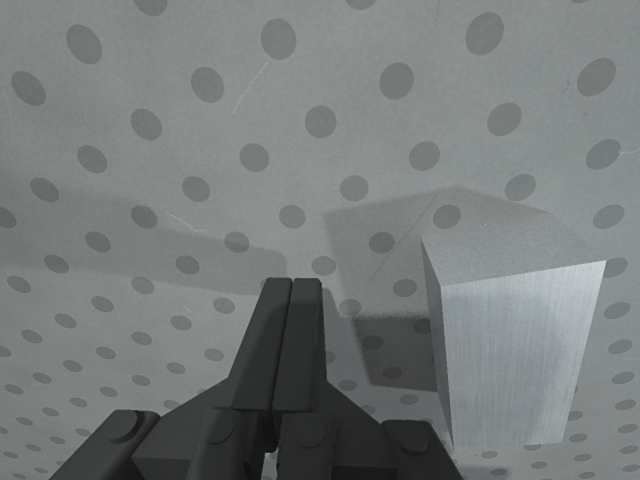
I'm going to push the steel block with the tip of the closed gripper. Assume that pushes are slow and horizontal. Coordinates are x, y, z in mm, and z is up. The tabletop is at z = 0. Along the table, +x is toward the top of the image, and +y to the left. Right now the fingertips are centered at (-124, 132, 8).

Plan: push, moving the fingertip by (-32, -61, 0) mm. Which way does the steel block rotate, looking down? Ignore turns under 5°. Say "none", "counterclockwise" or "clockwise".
counterclockwise

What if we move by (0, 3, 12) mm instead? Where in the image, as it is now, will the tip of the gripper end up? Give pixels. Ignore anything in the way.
(277, 333)
